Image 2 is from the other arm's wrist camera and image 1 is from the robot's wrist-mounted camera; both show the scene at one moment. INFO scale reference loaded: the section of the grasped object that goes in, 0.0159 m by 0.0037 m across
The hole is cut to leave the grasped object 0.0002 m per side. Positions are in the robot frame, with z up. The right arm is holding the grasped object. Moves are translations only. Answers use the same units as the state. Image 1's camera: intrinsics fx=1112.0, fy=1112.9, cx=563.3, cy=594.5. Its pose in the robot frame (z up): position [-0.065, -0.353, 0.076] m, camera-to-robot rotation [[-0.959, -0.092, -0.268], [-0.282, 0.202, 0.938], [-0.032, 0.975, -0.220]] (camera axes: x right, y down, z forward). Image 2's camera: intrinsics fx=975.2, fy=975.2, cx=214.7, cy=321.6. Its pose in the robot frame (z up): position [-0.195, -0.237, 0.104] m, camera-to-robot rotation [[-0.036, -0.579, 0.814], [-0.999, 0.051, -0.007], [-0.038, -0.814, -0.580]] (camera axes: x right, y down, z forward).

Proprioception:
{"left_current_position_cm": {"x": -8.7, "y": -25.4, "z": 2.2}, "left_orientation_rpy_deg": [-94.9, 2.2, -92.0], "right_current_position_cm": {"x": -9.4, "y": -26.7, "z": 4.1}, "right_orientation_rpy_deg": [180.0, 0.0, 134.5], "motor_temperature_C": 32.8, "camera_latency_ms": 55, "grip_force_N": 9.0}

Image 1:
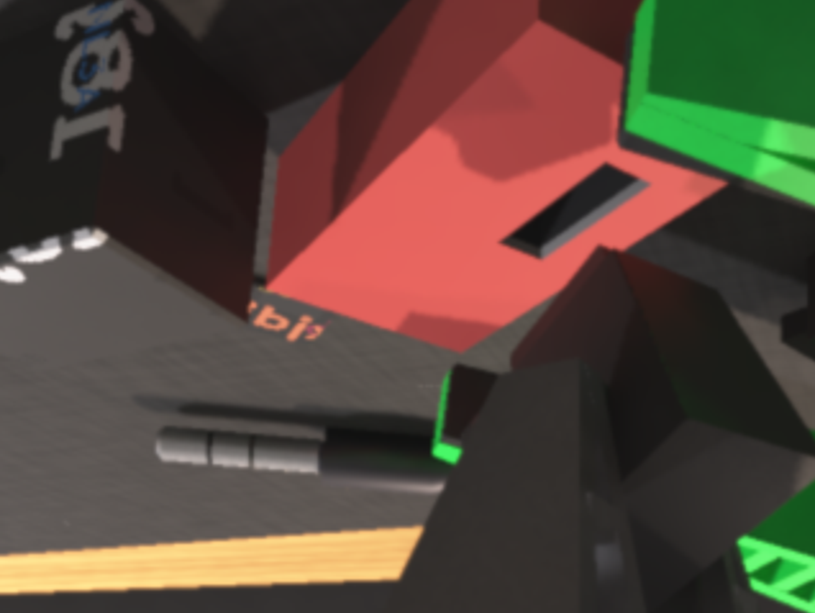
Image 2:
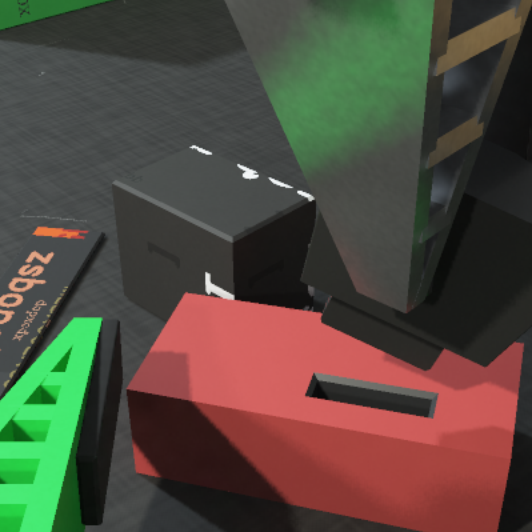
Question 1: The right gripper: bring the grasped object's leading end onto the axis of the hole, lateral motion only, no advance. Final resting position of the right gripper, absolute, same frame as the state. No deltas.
{"x": -9.4, "y": -26.7, "z": 4.1}
